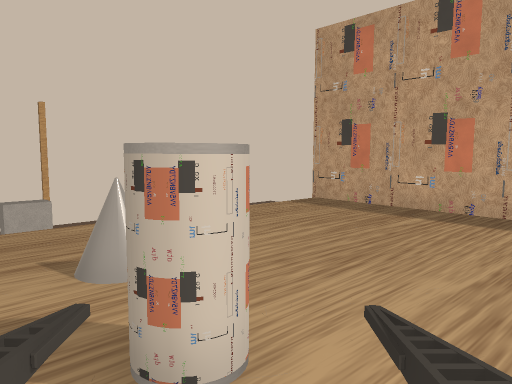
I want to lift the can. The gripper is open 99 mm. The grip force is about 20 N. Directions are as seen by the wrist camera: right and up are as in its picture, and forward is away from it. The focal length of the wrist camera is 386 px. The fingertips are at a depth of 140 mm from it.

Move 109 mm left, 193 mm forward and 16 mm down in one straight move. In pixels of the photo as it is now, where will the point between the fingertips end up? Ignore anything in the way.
(116, 259)

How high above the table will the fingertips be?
25 mm

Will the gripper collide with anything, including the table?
Yes

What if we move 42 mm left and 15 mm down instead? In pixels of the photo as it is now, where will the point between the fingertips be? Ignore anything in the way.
(111, 352)

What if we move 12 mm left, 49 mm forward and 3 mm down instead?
(209, 286)
